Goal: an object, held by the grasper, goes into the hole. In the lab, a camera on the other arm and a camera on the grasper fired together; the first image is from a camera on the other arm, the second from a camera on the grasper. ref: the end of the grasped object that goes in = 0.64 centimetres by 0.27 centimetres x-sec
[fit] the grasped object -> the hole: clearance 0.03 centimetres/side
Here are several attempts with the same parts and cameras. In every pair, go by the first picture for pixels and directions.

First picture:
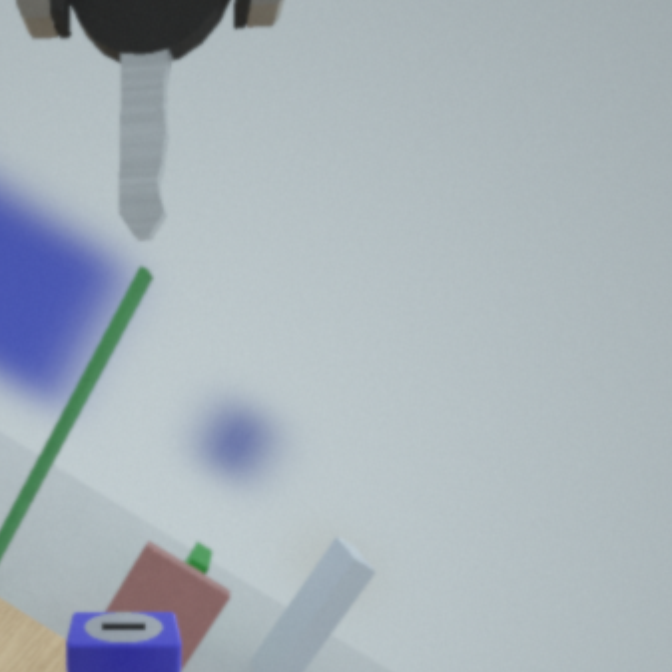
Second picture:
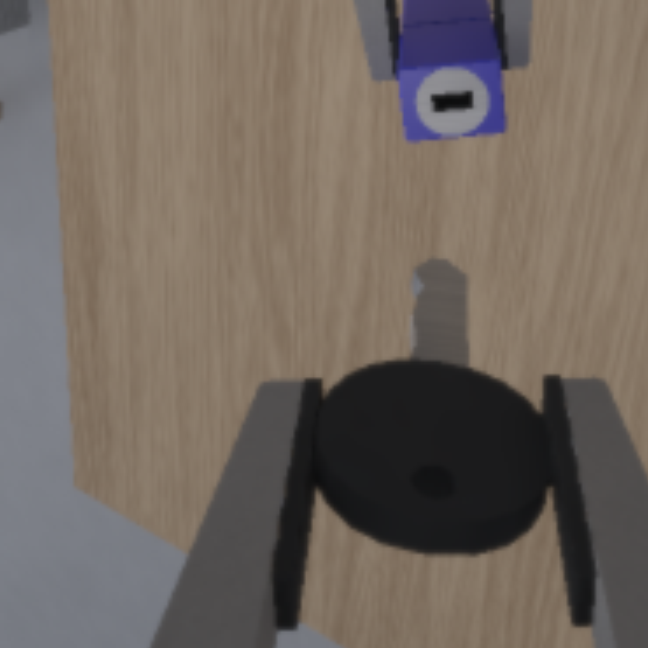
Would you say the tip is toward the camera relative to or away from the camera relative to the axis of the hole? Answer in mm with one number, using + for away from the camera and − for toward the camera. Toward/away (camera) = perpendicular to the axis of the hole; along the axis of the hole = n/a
-2.3
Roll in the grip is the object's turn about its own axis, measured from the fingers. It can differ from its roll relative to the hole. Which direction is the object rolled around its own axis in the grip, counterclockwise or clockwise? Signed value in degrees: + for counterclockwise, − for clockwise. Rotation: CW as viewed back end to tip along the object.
-8.6
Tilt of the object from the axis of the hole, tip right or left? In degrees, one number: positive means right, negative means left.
-1.2
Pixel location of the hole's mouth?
(123, 626)

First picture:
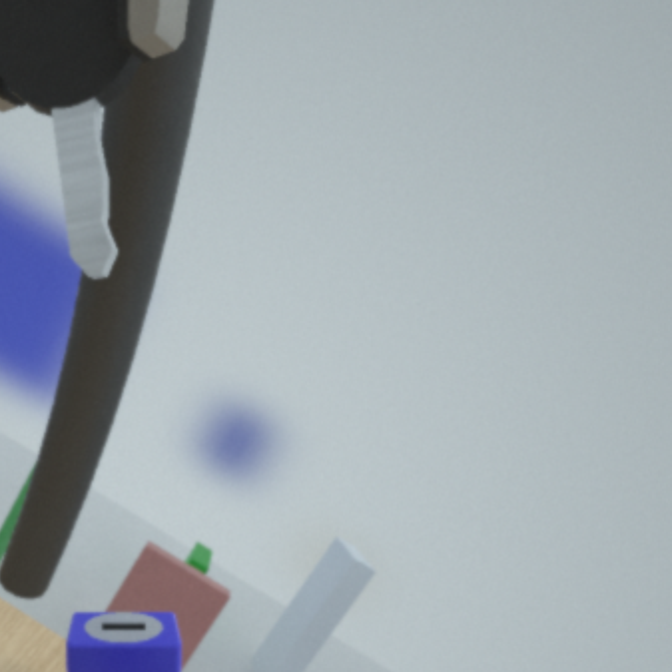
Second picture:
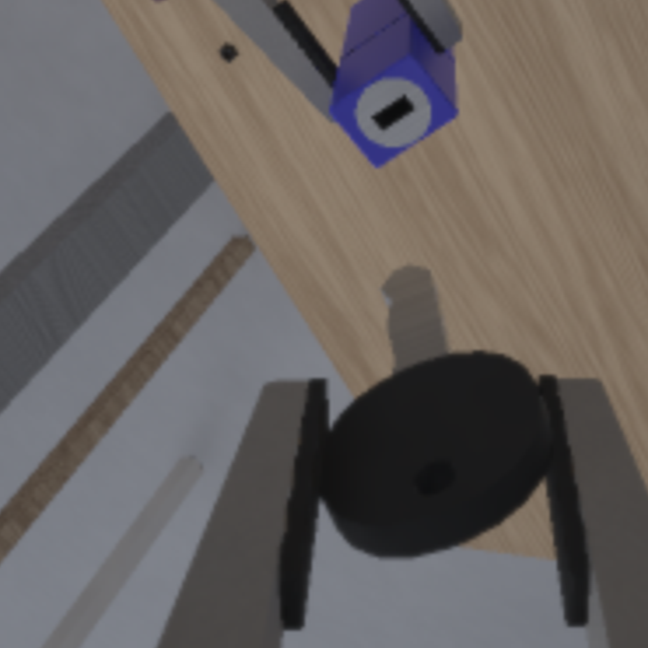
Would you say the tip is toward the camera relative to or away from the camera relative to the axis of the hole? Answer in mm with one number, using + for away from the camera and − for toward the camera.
0.3
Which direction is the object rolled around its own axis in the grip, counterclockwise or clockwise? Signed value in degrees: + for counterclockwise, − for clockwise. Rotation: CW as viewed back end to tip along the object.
19.6
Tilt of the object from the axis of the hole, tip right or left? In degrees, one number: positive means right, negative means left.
6.9
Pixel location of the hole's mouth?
(123, 626)

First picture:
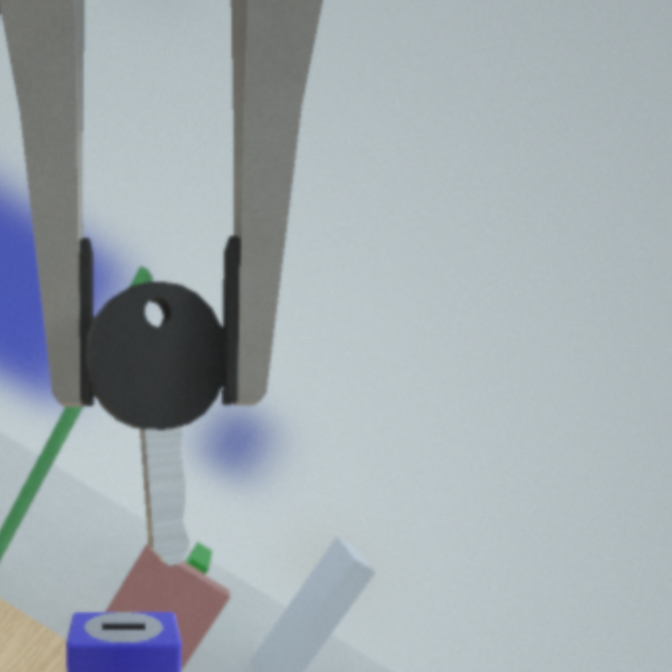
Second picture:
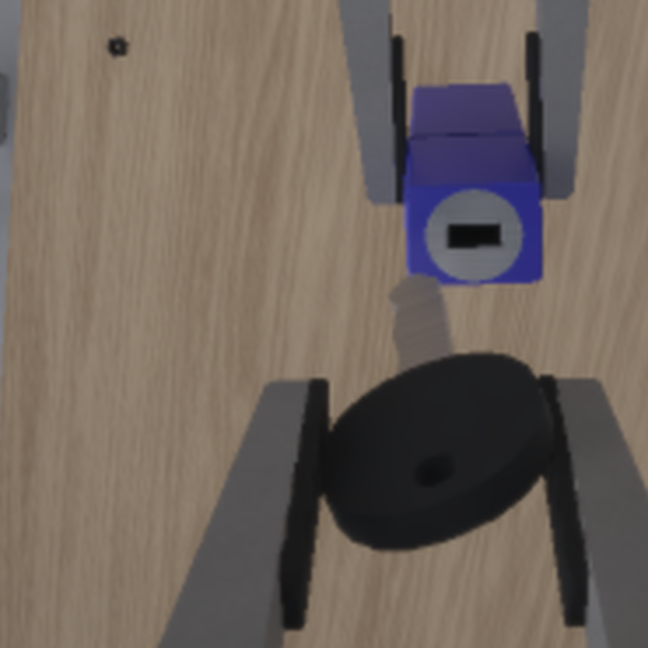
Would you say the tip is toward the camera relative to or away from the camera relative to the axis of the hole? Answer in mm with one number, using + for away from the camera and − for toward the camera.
2.4
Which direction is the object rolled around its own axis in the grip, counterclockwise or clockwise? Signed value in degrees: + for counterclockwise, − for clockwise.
19.4
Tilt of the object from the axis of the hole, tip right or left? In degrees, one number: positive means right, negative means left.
4.8
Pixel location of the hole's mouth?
(123, 626)

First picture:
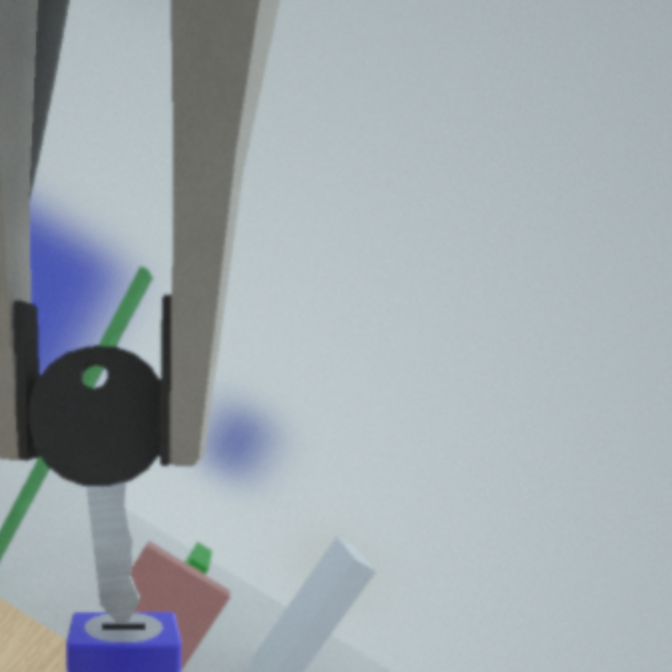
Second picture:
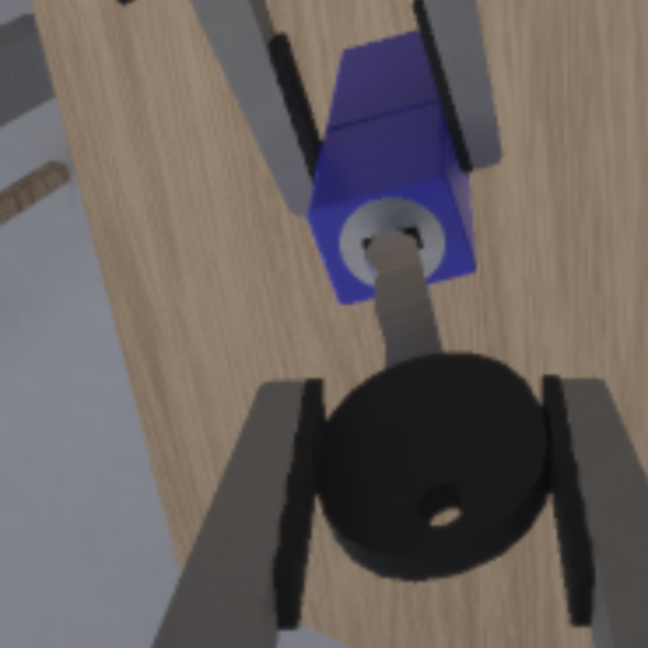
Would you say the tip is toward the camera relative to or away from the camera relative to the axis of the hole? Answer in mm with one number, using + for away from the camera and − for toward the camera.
-1.8
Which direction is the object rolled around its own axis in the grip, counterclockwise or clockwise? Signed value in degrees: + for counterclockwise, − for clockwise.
13.0
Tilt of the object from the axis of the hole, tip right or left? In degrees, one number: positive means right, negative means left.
6.6
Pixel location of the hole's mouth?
(123, 626)
